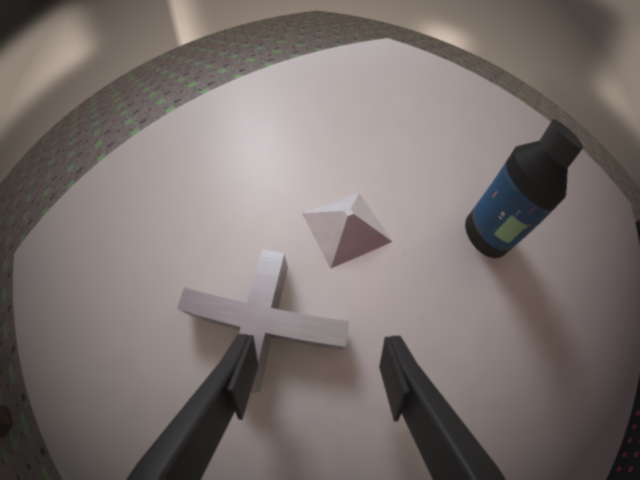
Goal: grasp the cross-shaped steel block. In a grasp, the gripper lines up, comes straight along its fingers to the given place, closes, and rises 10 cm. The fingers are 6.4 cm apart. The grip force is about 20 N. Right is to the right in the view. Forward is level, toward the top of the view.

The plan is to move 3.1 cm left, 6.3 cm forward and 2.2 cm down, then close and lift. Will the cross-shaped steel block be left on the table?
No
